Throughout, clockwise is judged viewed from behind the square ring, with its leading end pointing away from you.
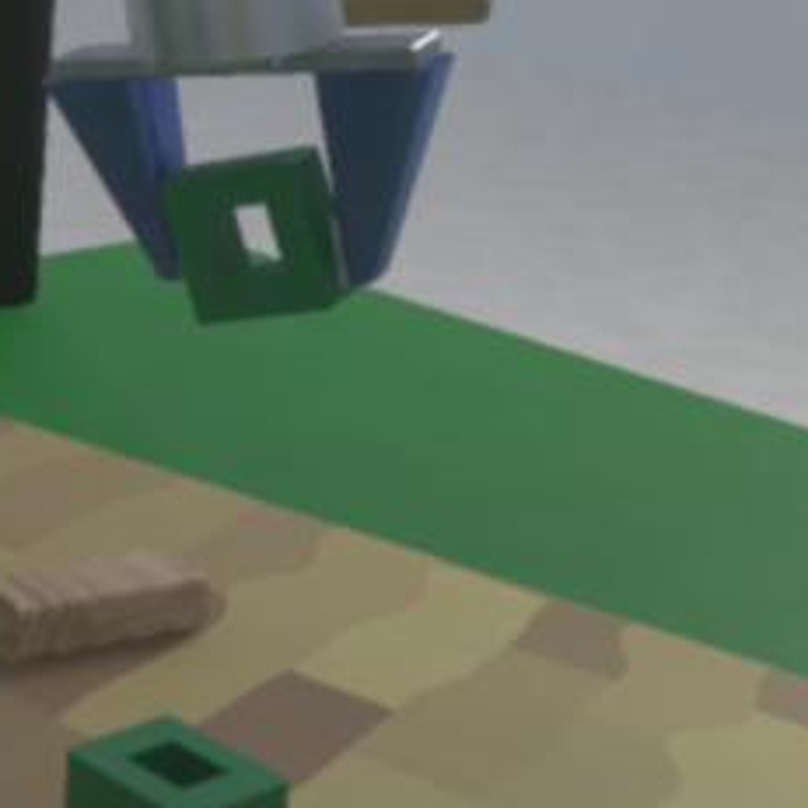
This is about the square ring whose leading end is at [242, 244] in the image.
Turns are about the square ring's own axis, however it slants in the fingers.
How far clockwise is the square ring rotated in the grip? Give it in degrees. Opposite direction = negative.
8.8

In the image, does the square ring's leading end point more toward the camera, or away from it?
Toward
